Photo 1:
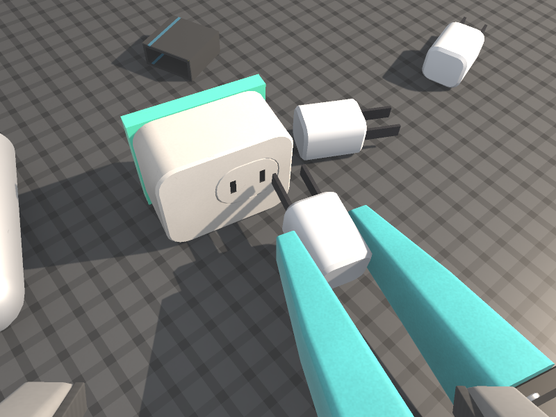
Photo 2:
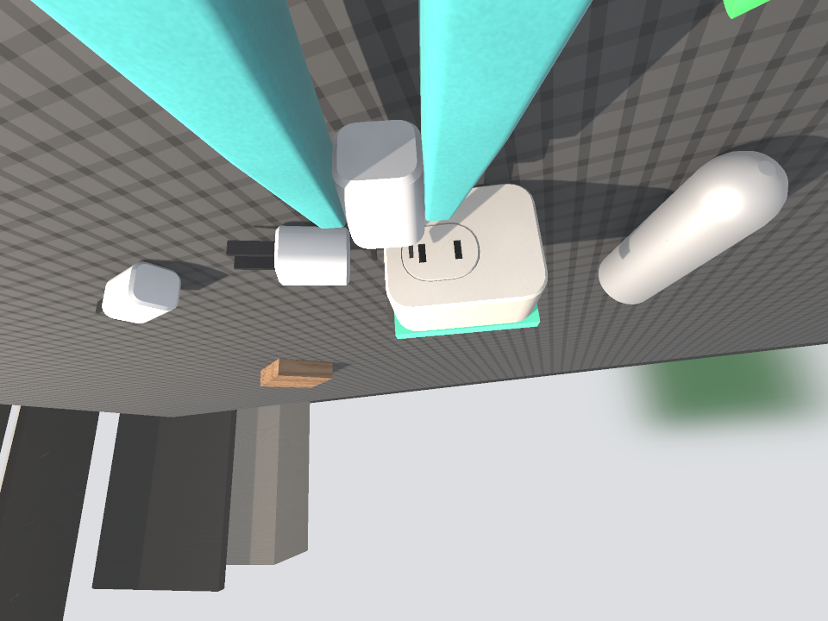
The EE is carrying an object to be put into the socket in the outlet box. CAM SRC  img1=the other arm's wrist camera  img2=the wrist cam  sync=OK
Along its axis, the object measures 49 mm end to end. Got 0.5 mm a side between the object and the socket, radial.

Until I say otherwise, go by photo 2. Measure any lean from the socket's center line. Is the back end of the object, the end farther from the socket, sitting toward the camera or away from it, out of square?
Away from it
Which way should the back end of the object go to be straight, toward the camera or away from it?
Toward the camera, by 3°.
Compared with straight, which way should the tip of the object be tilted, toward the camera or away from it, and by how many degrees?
Away from the camera, 3°
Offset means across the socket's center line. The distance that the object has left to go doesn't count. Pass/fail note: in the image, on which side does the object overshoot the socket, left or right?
Left
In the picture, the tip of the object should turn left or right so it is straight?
right
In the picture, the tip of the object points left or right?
left
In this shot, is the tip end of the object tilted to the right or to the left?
It's tilted to the left.
